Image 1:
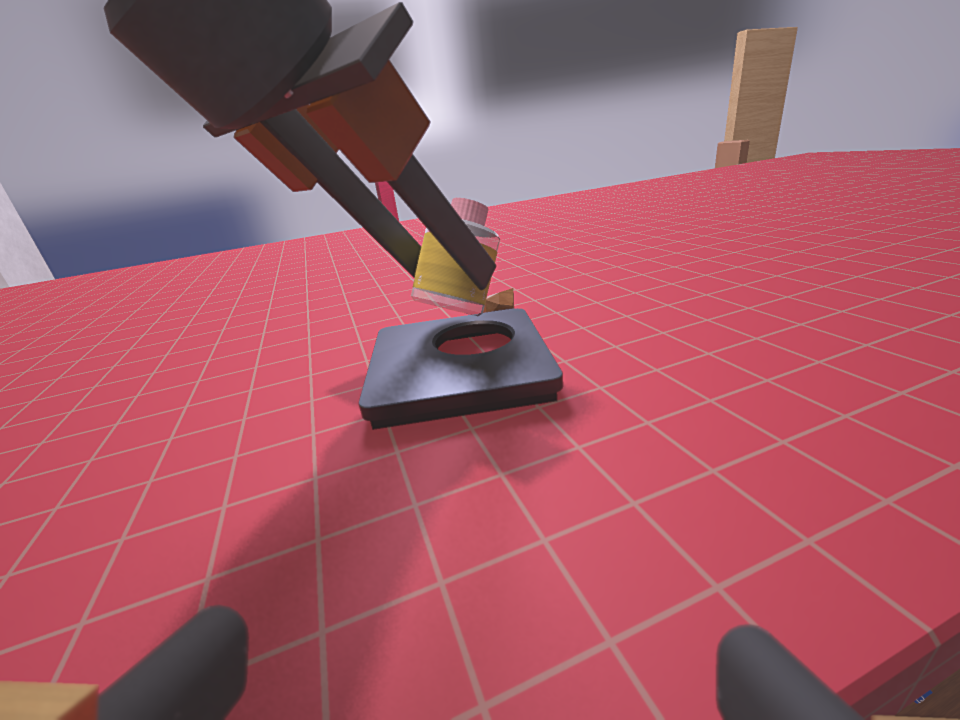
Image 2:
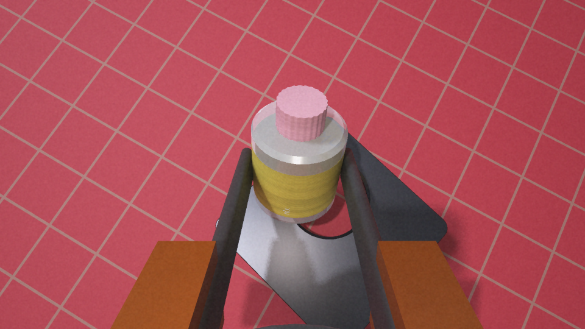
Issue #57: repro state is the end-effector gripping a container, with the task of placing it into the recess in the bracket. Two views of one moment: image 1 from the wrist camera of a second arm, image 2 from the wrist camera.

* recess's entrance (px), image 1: (473, 336)
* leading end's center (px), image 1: (446, 308)
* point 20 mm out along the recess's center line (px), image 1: (468, 299)
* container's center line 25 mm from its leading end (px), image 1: (456, 262)
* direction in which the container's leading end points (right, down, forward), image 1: [-0.24, 0.97, 0.09]
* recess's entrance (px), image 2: (328, 196)
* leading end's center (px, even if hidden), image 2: (294, 191)
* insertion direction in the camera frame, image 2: [-0.03, 0.23, 0.97]
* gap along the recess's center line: 12.3 mm
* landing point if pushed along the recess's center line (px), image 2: (293, 195)
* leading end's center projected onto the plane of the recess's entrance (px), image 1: (449, 329)
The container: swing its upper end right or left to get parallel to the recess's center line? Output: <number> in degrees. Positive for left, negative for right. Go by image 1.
21.6
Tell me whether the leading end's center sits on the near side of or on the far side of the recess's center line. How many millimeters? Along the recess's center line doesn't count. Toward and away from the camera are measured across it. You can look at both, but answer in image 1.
13.1 mm to the far side
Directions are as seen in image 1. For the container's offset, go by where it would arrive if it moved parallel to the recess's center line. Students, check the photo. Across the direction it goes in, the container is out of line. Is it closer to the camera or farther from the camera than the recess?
Farther
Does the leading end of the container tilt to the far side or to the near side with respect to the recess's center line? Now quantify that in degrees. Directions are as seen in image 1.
20.1° to the near side
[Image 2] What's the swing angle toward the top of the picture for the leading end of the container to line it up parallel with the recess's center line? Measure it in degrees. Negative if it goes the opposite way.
29.1
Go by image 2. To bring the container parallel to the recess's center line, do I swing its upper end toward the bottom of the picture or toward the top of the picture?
down
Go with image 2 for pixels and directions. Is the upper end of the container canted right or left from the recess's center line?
right
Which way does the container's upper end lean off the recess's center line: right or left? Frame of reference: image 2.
right
